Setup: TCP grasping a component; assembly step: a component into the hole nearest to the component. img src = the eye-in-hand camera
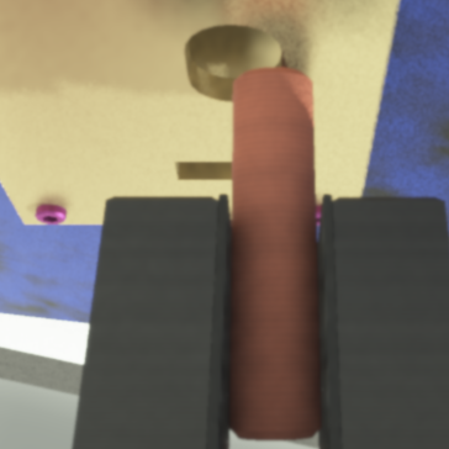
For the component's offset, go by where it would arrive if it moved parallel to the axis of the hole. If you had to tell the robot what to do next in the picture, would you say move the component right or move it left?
I'd say move it left.

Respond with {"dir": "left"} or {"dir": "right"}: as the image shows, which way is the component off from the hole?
{"dir": "right"}

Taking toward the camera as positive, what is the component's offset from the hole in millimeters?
-1 mm

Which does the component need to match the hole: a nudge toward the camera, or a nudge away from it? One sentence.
It needs a nudge toward the camera.

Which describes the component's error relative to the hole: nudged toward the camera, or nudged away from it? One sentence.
It's nudged away from the camera.

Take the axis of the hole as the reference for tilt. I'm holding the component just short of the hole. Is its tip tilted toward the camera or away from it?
Toward the camera.
